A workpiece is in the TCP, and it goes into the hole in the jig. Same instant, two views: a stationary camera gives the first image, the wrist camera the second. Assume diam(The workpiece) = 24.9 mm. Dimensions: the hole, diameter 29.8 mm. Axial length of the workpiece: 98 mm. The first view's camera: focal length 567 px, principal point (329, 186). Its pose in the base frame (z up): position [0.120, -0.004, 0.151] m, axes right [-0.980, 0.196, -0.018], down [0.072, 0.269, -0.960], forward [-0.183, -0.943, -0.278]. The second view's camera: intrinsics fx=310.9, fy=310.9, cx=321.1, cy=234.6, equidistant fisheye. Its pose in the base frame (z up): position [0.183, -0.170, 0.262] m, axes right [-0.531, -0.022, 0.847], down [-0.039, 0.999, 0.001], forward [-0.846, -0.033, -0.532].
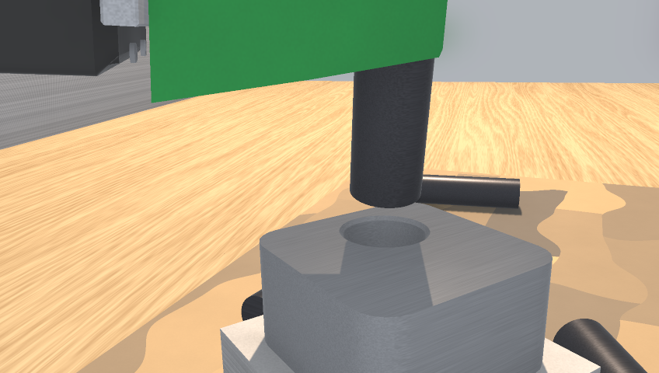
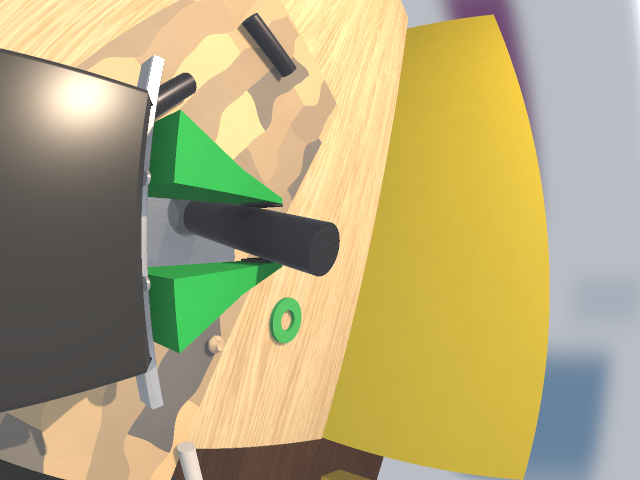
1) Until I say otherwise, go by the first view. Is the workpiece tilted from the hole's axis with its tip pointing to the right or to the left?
Left

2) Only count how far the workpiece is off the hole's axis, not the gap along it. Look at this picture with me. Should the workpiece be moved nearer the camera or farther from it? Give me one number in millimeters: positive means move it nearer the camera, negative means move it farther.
-2.6 mm

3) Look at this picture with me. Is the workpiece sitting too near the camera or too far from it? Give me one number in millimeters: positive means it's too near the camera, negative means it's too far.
+2.6 mm

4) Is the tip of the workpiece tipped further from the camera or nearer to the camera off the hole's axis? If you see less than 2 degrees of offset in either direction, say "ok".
Further
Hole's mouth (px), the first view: (384, 230)
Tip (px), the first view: (385, 190)
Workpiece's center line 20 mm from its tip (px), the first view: (388, 137)
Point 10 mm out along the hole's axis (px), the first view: (384, 204)
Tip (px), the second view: (199, 215)
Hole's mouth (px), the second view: (187, 213)
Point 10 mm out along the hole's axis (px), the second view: (195, 212)
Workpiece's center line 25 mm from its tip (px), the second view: (222, 222)
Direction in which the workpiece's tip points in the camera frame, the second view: [-0.82, -0.19, 0.53]
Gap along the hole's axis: 15.7 mm
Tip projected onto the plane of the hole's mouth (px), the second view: (186, 216)
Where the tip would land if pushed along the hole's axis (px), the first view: (384, 232)
